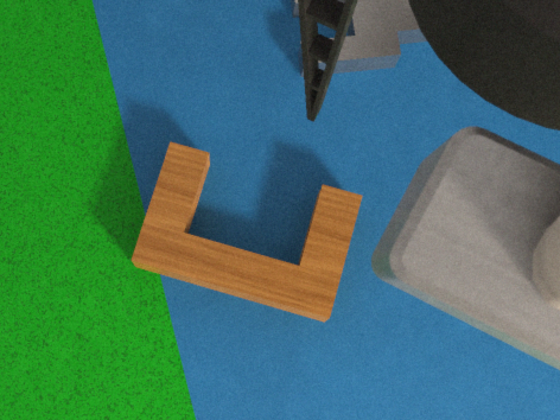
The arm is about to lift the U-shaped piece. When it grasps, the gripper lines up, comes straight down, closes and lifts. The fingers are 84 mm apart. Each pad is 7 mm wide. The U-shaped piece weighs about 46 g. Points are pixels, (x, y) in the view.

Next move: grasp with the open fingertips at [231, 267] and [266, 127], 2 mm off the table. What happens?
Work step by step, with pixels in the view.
Way in: a finger hits the U-shaped piece at [225, 260].
Answer: A finger hits the U-shaped piece on the way in.
